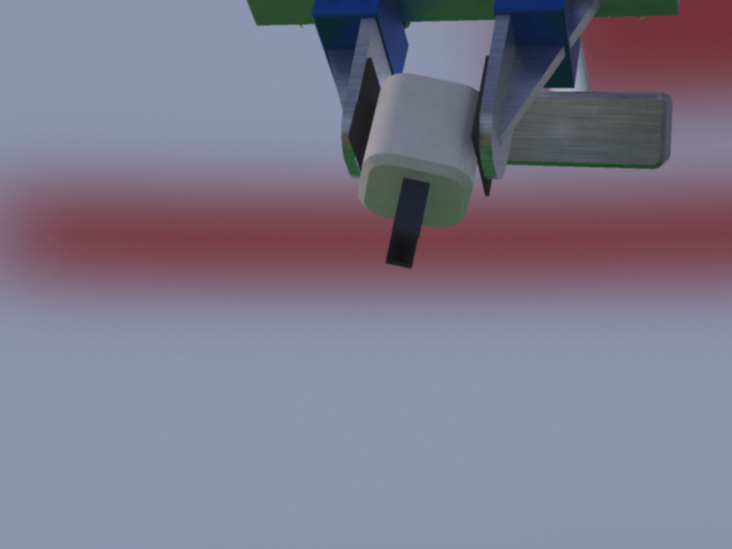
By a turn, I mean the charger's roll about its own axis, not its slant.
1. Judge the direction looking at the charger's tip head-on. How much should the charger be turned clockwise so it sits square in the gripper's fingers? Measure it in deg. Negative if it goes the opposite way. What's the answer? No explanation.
-18
